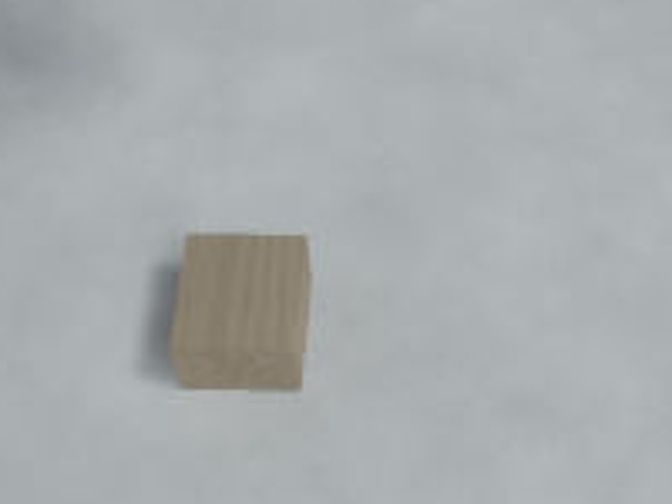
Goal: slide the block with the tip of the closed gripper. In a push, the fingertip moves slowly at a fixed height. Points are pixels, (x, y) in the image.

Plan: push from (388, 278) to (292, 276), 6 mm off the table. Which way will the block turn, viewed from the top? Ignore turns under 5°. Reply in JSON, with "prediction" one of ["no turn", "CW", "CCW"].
{"prediction": "CCW"}
